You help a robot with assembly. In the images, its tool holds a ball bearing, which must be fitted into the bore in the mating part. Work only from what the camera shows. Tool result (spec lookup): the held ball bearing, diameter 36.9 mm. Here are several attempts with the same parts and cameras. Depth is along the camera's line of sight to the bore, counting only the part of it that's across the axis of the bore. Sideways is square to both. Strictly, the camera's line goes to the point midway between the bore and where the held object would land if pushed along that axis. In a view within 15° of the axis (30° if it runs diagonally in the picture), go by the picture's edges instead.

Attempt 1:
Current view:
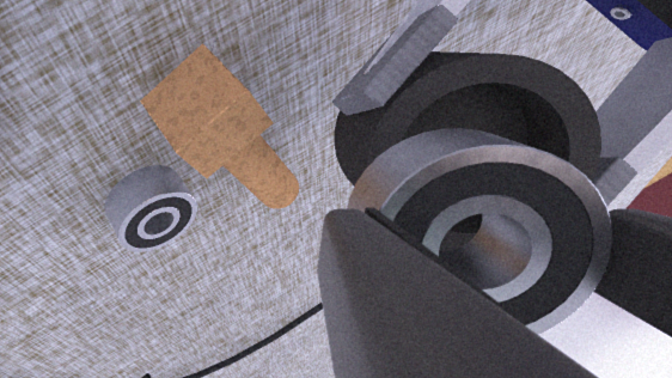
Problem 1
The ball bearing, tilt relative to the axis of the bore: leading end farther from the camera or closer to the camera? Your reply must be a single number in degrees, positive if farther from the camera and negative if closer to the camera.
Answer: 0
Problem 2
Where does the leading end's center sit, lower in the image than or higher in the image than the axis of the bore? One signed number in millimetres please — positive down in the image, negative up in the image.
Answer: 14.2
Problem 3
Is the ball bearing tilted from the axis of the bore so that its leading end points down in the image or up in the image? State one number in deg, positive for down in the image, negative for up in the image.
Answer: 0
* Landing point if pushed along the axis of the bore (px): [400, 184]
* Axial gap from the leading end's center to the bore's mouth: 25.5 mm

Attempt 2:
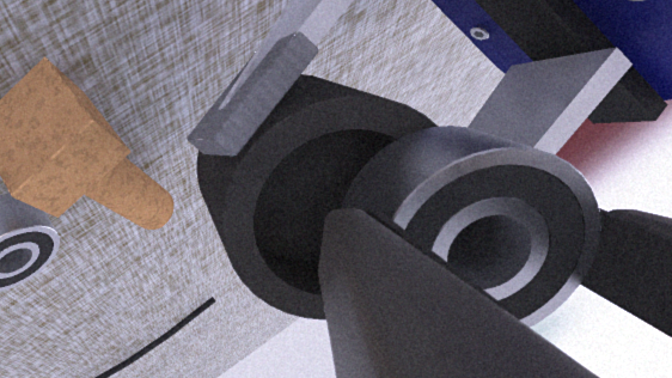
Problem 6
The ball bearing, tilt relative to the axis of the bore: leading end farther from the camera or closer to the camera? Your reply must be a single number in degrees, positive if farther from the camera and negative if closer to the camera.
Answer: 0
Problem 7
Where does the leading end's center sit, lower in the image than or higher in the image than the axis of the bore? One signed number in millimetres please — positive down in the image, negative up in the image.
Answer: -10.8
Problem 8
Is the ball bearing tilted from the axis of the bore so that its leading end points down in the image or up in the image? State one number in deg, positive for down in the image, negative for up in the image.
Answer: 0
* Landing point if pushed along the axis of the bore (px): [423, 210]
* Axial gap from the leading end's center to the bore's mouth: 2.6 mm

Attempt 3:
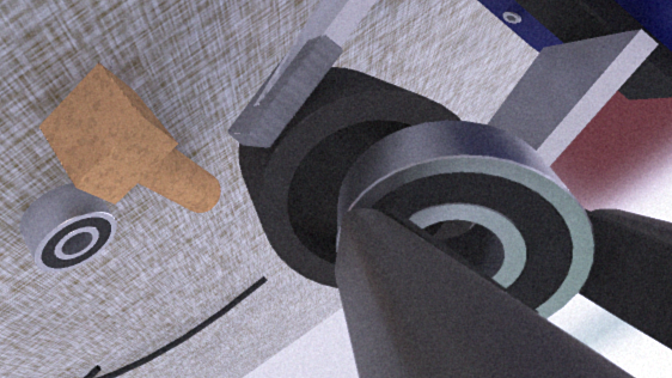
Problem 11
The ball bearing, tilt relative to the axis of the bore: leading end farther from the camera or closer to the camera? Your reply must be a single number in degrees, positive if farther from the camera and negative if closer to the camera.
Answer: 9
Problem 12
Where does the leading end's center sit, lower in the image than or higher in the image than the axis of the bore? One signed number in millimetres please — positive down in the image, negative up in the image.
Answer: -7.8
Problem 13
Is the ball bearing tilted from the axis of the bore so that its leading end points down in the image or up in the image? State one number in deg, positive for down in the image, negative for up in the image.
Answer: -16
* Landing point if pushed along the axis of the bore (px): [403, 180]
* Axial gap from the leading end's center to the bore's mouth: 16.1 mm

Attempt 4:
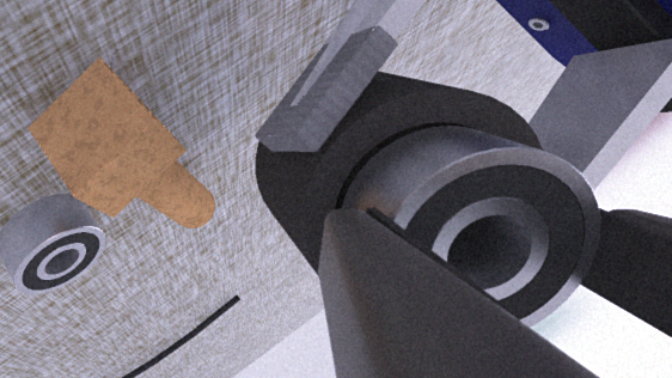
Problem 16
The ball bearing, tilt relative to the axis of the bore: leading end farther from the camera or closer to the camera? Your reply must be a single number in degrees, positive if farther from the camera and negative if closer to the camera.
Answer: 0
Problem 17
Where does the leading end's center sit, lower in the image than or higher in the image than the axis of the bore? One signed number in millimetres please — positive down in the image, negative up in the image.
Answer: 0.0
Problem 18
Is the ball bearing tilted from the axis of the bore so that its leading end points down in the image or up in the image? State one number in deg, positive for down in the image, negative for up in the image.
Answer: 0
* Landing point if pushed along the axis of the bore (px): [424, 211]
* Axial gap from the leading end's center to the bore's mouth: 2.5 mm

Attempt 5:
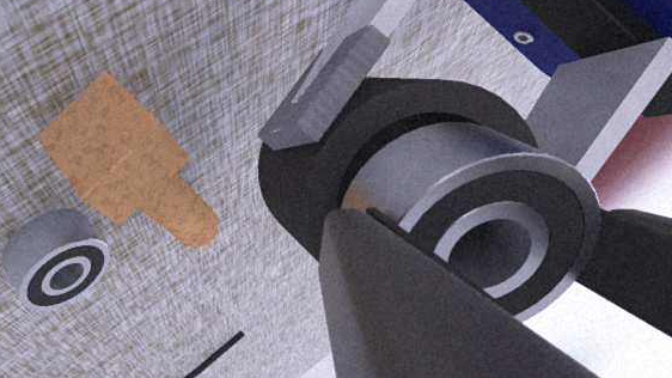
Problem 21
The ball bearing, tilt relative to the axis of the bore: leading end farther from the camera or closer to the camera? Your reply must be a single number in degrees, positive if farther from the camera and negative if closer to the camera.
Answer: -6
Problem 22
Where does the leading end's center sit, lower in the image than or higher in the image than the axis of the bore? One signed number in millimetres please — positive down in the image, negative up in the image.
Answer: 1.4
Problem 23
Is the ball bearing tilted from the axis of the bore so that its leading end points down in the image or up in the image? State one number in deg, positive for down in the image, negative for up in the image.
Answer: -9
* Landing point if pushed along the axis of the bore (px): [414, 202]
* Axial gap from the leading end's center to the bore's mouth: 5.8 mm

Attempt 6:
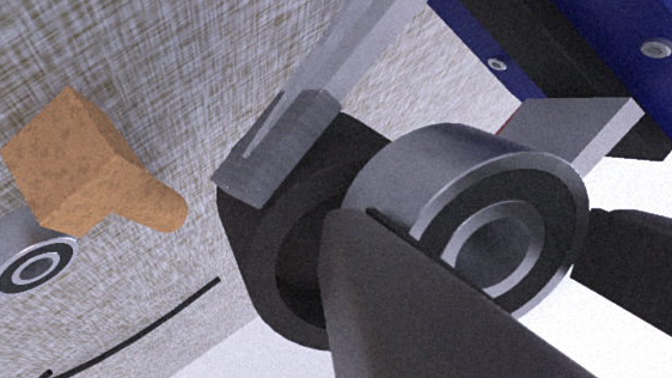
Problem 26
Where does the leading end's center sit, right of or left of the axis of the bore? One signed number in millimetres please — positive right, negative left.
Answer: 16.4
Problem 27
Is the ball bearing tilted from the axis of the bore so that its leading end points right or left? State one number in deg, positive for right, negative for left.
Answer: -7
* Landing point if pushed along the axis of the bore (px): [411, 202]
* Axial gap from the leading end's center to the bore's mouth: 4.3 mm
